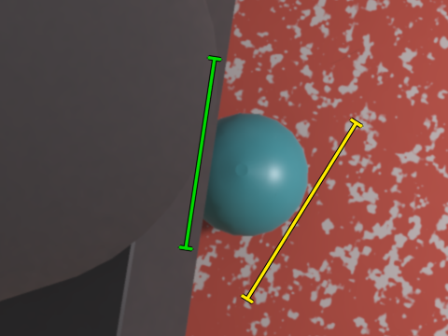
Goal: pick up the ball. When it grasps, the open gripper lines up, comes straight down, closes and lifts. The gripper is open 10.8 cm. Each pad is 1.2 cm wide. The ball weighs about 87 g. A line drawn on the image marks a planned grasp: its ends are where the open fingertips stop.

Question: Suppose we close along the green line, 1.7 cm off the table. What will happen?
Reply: A finger catches its edge, and pushes it aside.
